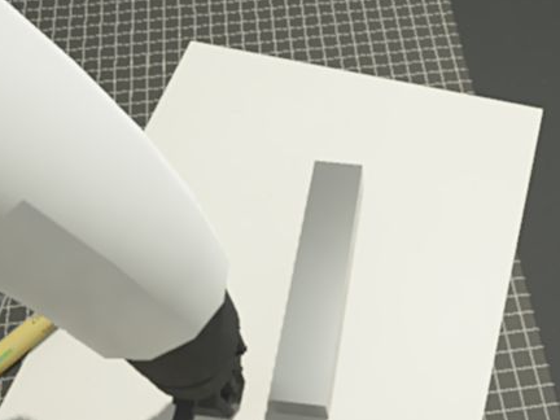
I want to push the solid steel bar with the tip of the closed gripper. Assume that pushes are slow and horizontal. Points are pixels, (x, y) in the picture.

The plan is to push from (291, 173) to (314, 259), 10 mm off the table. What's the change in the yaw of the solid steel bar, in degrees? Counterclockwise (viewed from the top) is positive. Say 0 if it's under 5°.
-13
